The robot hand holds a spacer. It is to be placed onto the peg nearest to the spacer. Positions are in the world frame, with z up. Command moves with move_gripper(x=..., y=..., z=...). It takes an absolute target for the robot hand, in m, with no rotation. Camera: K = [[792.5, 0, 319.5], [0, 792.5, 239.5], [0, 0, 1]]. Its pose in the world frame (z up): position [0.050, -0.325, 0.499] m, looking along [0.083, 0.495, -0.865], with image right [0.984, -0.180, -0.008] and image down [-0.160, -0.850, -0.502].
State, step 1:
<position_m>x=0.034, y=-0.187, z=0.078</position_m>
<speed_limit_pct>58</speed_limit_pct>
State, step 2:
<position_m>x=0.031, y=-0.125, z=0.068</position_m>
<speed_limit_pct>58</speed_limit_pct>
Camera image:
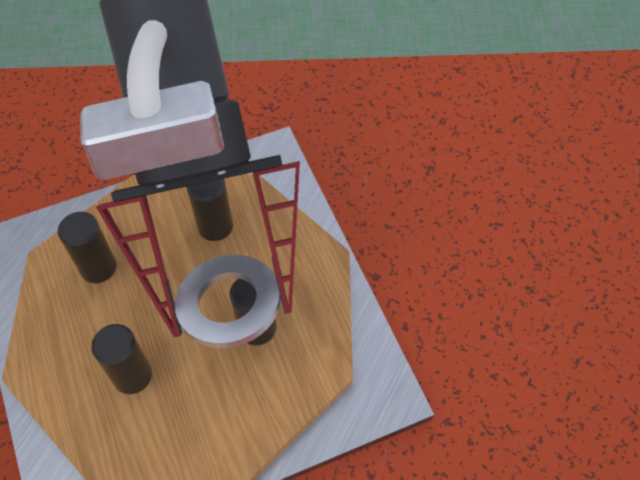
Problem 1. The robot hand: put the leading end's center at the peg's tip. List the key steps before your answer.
Now at x=0.031, y=-0.125, z=0.068
Move by x=0.013, y=0.010, z=-0.009
x: 0.031 + 0.013 = 0.044
y: -0.125 + 0.010 = -0.115
z: 0.068 - 0.009 = 0.059
Answer: move_gripper(x=0.044, y=-0.115, z=0.059)
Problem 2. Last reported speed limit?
58%
